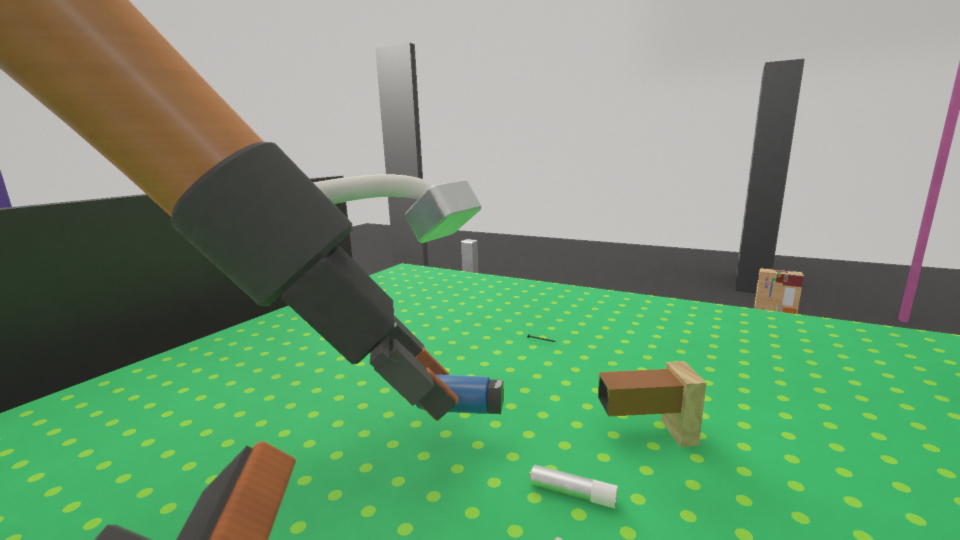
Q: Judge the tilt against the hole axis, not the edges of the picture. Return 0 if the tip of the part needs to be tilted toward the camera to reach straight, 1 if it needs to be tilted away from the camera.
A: 1

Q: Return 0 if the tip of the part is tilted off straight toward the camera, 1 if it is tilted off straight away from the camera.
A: 0

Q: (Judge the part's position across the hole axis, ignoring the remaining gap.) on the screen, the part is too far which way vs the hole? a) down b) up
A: b

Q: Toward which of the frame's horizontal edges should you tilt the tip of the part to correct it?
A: Toward the top edge

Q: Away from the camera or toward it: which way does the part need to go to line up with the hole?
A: away

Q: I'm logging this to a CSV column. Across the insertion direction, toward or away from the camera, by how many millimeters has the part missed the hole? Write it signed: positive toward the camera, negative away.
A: 7.2

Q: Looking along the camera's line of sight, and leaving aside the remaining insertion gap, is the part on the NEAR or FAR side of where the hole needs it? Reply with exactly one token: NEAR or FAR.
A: NEAR
